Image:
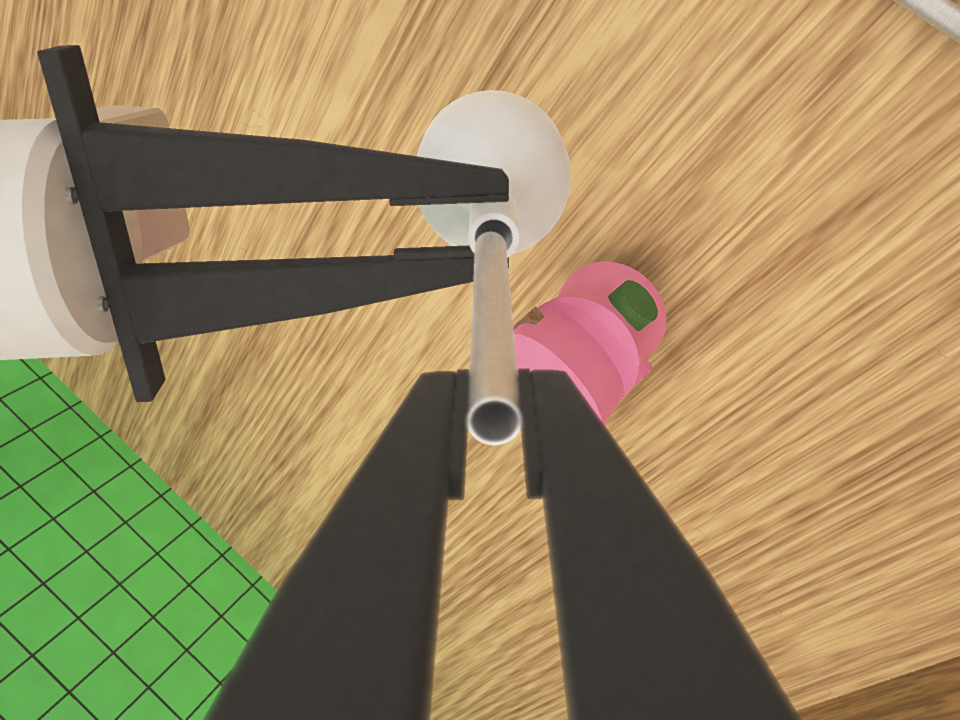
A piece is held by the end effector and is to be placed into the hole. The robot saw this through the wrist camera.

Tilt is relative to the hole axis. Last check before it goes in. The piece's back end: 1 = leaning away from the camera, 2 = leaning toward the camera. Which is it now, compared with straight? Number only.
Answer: 2
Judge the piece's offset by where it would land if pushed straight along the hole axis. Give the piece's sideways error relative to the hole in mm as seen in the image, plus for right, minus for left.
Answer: -1.0 mm
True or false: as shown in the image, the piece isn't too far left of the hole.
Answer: False
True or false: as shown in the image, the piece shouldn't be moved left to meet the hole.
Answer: True
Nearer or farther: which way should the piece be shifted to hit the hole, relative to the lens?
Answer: Nearer
